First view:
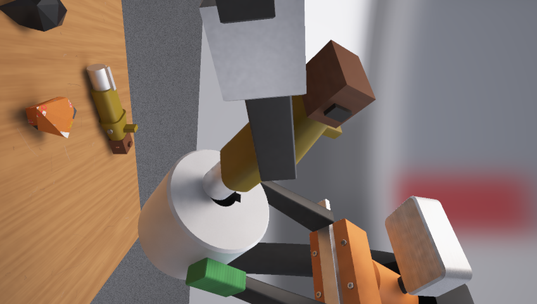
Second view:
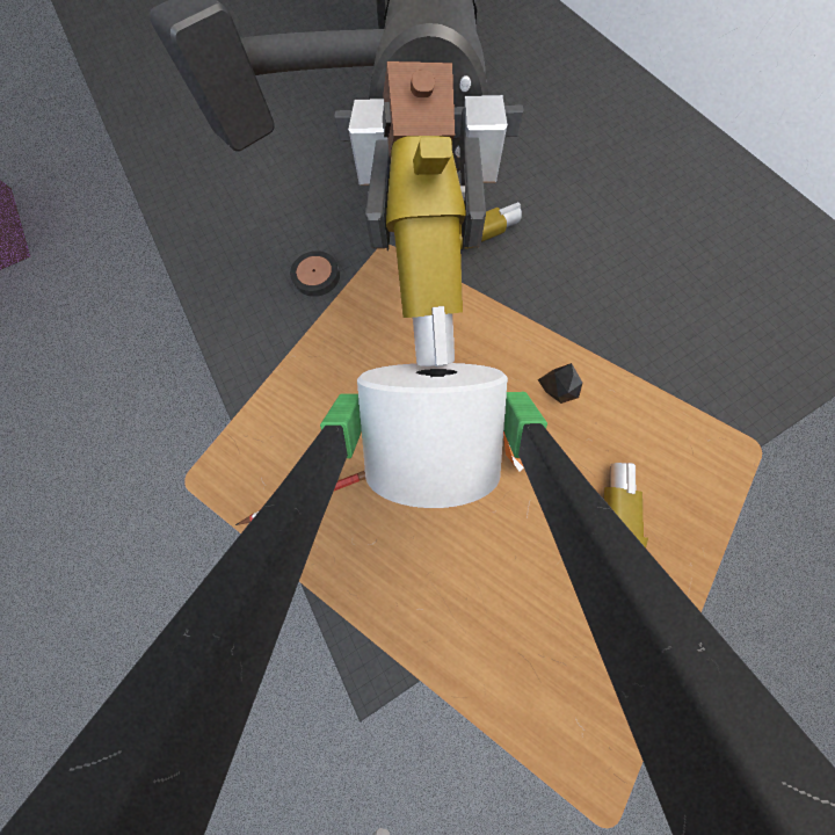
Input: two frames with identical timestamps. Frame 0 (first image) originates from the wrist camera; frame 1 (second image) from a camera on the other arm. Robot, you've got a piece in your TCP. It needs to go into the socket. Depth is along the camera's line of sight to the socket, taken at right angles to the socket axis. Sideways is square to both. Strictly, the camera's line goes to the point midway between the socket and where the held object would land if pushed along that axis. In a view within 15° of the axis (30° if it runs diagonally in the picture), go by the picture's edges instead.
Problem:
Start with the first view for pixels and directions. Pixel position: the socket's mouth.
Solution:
(222,191)

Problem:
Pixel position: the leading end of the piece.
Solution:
(216,185)

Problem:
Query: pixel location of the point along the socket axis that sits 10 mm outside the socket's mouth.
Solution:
(231,183)

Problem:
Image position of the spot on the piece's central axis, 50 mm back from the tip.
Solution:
(270,139)

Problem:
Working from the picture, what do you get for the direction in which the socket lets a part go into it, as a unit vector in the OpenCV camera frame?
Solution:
[-0.57, 0.55, 0.61]

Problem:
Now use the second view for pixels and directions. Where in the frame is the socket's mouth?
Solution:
(436,372)

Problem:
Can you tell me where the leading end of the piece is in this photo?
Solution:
(435,362)

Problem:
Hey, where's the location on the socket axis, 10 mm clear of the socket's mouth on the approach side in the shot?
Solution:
(436,349)

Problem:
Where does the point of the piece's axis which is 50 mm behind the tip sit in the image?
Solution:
(427,239)

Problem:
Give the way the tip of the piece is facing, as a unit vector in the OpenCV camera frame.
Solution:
[0.09, 0.94, 0.33]

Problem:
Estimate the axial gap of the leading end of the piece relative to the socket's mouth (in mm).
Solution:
3.4 mm

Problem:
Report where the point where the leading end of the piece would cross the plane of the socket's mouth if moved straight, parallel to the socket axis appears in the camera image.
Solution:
(435,370)

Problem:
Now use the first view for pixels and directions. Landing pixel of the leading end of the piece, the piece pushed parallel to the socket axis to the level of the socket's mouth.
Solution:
(213,188)

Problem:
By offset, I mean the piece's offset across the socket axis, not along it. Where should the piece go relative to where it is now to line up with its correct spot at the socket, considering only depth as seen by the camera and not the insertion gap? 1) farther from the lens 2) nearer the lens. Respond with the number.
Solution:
1

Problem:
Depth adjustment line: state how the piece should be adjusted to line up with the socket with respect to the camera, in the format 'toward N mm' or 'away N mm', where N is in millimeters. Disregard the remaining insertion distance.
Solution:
away 3.2 mm

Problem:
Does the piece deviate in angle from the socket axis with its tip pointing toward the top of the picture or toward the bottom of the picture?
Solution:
up

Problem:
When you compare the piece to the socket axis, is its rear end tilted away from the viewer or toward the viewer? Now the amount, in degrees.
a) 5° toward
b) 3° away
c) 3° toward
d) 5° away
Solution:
c

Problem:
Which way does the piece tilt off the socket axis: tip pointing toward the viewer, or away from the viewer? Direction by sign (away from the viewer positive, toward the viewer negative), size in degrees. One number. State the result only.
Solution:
3

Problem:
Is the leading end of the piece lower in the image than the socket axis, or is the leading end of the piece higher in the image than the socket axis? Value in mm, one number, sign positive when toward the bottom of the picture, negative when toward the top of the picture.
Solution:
-4.8

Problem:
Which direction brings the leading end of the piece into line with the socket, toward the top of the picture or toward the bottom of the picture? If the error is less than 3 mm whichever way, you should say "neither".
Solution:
down

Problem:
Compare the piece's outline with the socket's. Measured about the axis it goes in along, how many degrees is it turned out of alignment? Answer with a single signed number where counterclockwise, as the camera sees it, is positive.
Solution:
+13 degrees

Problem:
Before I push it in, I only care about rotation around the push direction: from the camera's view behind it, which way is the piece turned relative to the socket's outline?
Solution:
Counterclockwise

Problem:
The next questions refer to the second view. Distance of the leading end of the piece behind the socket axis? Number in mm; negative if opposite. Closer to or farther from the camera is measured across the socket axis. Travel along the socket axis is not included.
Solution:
5.8
